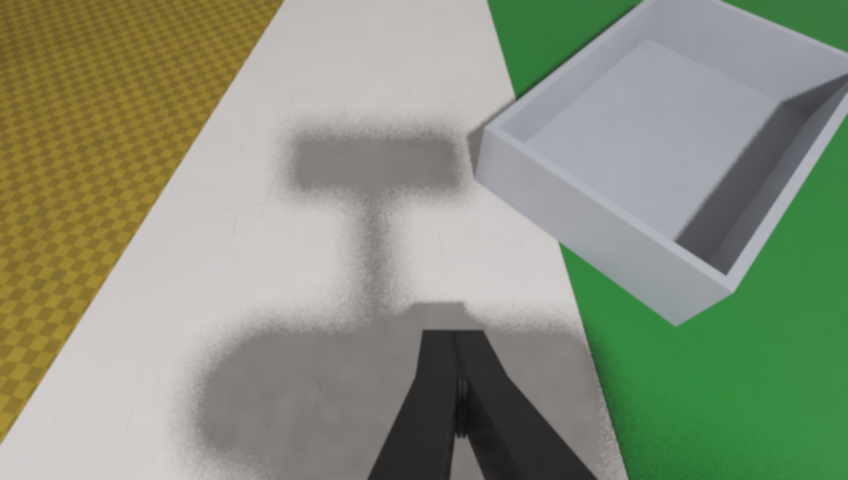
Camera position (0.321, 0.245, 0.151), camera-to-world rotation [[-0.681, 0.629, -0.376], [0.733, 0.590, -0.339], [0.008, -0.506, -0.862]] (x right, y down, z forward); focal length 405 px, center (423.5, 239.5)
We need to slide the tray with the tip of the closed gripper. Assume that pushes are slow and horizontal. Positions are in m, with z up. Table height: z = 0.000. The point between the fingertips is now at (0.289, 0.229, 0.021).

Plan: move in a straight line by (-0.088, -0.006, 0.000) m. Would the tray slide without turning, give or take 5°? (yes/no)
yes

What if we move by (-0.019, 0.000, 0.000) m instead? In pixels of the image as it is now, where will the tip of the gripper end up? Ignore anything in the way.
(488, 311)
